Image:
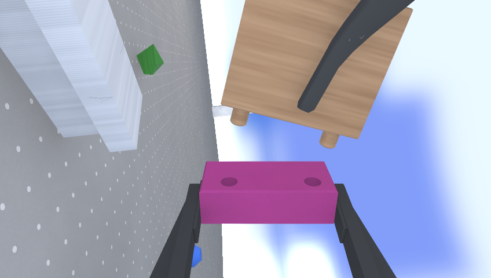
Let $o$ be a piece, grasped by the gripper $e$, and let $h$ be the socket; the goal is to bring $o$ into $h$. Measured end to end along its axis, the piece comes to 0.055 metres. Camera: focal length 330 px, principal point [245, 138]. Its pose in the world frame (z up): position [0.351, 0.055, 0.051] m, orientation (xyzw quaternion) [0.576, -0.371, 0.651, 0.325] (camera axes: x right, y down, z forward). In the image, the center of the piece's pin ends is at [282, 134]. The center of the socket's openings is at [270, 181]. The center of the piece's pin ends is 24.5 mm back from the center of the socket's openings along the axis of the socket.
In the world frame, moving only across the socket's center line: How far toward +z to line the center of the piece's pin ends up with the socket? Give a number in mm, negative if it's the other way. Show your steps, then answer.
Move to the right ≈ -4.0 mm, along [-0.21, 0.06, 0.98]
Move away from the viewer ≈ 3.7 mm, along [0.80, -0.56, 0.20]
z: -4.0 × 0.98 + 3.7 × 0.2 = -3.2 mm
Answer: -3.2

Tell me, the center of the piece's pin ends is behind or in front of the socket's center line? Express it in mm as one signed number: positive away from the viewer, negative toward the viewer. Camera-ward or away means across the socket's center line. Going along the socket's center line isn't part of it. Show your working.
Leading end at [282, 134], socket at [270, 181]
Gap along the axis ≈ 24.5 mm
Pushed straight in, it lands at [279, 186]
Its miss has a component of 4.7 px toward the viewer
Scale that way ≈ 1.26 px/mm
Offset = 4.7 / 1.26 = 3.7 mm
Answer: -3.7

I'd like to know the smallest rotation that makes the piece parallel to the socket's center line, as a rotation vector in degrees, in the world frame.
[-12, 8, 1]

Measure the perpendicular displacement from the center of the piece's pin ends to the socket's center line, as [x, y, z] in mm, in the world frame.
[3.9, -2.3, -3.1]

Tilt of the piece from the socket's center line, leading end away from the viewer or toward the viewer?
Toward

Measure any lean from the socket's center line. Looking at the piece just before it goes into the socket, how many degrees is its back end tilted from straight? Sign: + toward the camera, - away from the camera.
-4°

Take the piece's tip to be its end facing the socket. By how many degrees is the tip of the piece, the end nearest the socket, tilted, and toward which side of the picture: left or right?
14° to the left

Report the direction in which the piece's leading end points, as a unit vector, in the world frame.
[-0.54, -0.78, -0.32]

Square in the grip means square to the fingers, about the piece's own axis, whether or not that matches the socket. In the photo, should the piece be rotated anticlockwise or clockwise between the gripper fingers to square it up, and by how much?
It should be rotated 17° anticlockwise between the fingers.

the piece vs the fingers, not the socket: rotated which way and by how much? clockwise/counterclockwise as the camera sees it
clockwise, 17°
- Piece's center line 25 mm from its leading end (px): [302, 73]
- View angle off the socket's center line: 58 degrees
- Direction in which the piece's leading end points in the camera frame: [-0.25, 0.89, 0.38]
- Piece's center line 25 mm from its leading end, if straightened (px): [286, 71]
